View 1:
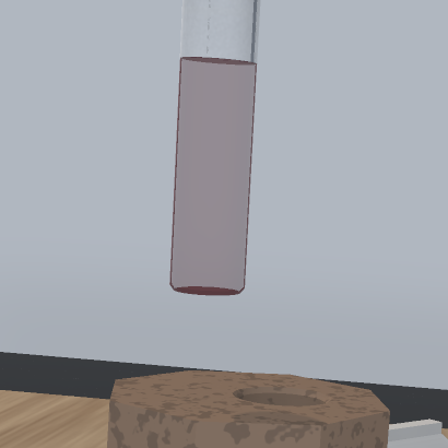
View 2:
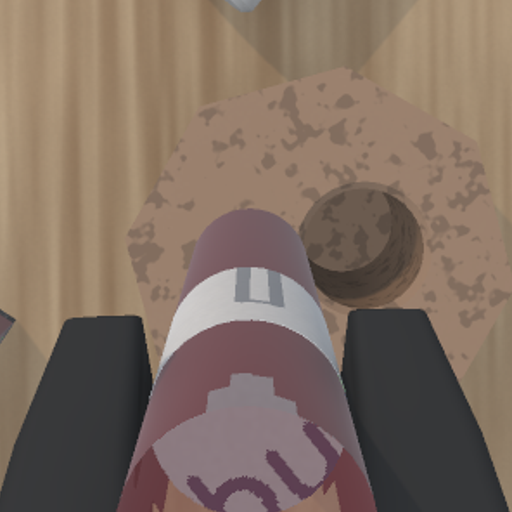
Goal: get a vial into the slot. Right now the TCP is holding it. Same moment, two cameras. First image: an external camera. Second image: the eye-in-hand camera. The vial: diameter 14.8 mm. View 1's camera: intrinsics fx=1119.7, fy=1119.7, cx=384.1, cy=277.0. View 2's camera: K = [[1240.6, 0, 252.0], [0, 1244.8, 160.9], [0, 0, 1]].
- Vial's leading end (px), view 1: (207,290)
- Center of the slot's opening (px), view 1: (282,396)
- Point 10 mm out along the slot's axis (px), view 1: (285,346)
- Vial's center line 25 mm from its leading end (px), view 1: (213,164)
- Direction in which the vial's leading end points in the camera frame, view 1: [-0.07, 0.99, 0.11]
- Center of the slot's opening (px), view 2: (364,249)
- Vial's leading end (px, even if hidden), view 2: (249,264)
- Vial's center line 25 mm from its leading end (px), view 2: (249,303)
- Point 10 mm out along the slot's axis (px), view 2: (371,258)
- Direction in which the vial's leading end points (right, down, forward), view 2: [0.00, -0.08, 1.00]
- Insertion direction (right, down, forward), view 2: [-0.01, -0.05, 1.00]
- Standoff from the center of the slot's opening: 20 mm
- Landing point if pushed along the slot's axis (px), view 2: (249,246)
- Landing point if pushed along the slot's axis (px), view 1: (201,388)
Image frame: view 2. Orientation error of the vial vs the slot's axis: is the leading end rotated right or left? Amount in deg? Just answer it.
0°
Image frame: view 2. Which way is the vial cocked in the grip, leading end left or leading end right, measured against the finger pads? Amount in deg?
1° right
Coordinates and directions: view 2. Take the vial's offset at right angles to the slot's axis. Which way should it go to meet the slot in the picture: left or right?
Right
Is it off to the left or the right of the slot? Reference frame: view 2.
left
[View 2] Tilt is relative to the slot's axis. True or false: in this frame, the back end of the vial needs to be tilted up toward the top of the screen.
True
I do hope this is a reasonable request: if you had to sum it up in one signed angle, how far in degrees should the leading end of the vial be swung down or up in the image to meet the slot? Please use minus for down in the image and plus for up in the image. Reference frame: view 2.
-2°
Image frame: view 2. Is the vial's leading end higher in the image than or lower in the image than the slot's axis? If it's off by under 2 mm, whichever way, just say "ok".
ok
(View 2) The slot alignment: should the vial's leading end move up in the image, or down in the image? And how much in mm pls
0 mm
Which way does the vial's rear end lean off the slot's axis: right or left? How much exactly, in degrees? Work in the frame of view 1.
1° left
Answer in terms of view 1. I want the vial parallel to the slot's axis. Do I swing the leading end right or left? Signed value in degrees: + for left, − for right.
+1
